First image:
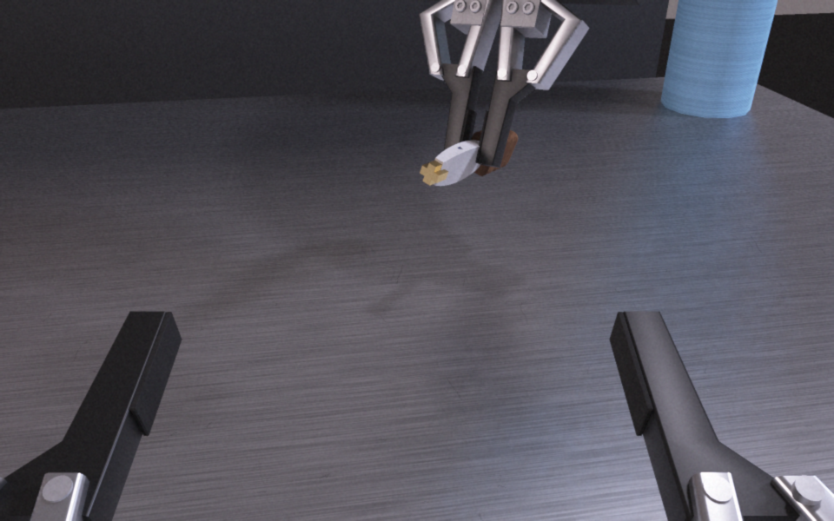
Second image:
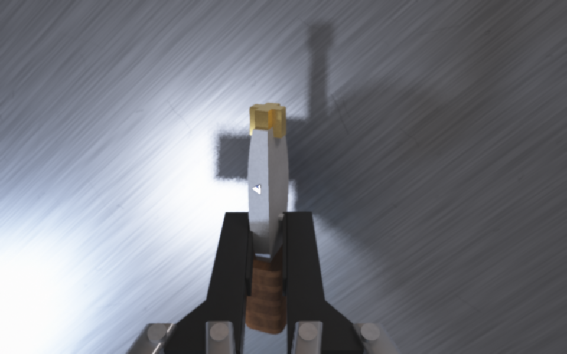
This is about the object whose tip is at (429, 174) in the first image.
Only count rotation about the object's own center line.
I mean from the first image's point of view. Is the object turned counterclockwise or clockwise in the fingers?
clockwise

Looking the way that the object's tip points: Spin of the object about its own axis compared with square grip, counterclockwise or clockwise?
counterclockwise
